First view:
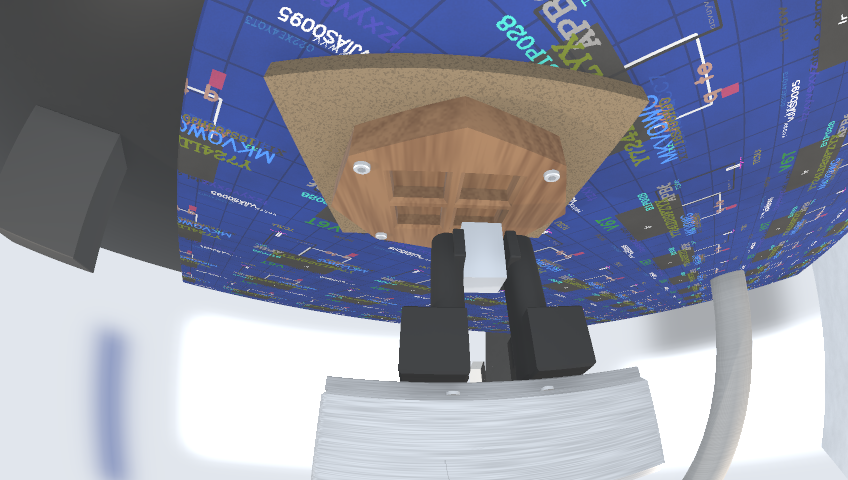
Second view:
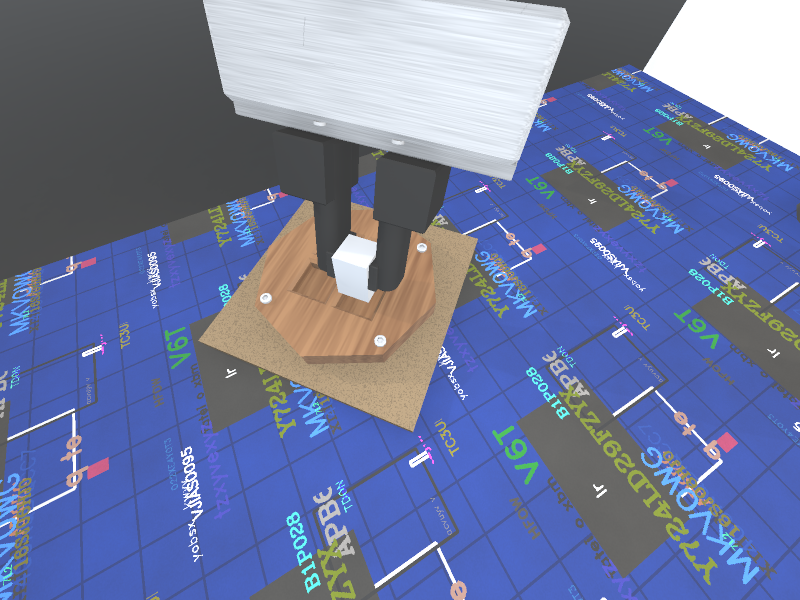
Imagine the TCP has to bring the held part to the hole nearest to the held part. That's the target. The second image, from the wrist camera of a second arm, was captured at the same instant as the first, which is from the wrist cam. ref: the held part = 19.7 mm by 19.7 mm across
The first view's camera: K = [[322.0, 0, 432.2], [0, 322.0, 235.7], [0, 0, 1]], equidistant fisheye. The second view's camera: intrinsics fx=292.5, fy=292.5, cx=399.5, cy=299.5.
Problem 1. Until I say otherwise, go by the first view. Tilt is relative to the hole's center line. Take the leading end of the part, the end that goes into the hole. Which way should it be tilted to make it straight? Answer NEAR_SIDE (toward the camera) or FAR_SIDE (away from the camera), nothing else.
NEAR_SIDE
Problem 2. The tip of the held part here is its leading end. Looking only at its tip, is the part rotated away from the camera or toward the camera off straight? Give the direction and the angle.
Away from the camera, 8°
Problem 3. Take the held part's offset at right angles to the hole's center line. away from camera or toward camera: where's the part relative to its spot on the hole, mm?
toward camera, 2.3 mm
